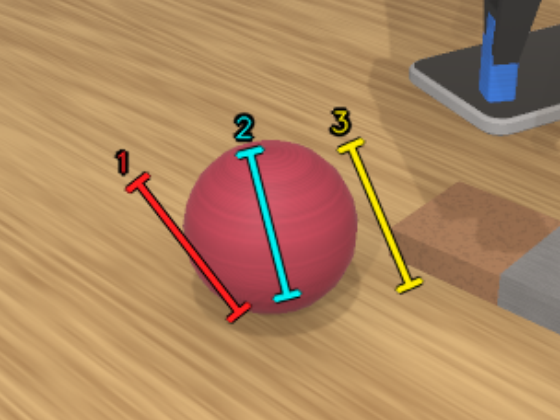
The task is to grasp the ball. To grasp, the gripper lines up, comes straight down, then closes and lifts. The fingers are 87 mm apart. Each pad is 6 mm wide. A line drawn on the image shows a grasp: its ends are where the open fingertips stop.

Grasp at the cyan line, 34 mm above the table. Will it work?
Yes
